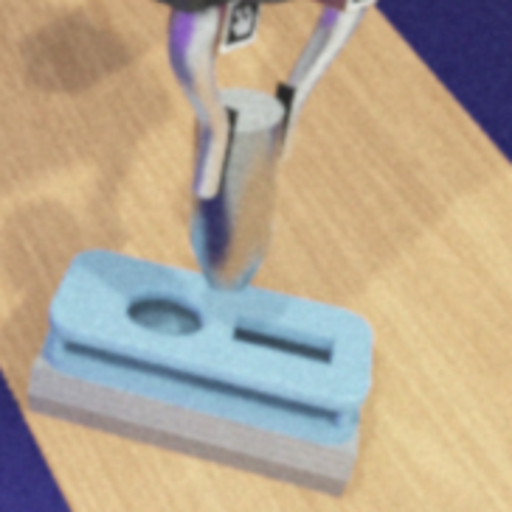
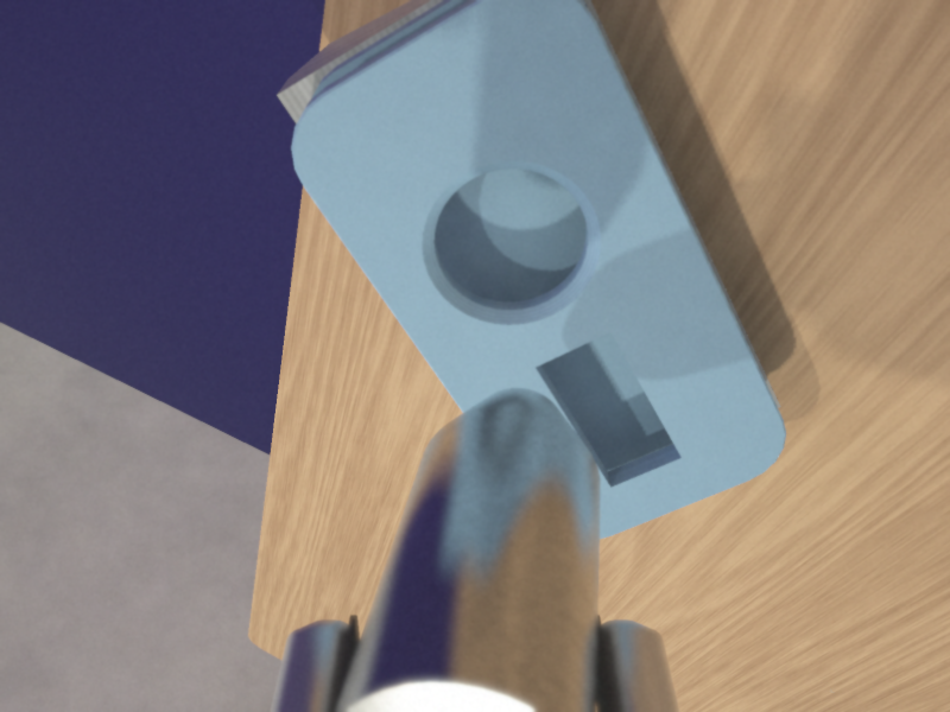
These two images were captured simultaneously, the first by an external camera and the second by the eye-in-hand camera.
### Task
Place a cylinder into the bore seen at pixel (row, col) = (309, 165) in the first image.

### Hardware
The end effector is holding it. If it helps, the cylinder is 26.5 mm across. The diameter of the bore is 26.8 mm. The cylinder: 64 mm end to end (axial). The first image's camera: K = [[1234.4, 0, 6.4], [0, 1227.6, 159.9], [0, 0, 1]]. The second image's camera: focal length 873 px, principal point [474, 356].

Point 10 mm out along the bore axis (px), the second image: [513, 273]
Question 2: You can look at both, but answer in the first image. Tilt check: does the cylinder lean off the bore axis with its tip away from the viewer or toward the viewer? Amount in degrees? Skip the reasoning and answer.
Away, 5 deg
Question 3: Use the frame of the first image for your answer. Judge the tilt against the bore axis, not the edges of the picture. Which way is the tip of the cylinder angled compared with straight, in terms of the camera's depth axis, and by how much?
Away from the camera, 5°
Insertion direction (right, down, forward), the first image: [-0.10, 0.87, 0.48]
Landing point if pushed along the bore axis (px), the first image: [214, 338]
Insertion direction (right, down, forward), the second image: [0.00, -0.53, 0.85]
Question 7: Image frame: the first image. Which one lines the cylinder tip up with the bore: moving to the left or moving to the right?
Left
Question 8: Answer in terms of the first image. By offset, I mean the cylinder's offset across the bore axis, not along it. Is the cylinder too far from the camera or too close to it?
Too close to the camera, by 10 mm.
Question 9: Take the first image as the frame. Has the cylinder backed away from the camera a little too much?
No
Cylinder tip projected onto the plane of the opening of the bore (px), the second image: [513, 349]
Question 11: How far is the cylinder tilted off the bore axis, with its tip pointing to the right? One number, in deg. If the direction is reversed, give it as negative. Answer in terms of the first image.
7
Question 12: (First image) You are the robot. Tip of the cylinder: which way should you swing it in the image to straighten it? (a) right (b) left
b
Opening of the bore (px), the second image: [511, 247]
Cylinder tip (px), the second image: [519, 426]
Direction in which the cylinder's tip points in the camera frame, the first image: [0.04, 0.85, 0.52]
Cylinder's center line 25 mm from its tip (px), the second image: [501, 525]
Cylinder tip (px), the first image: [227, 279]
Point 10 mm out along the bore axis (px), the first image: [170, 285]
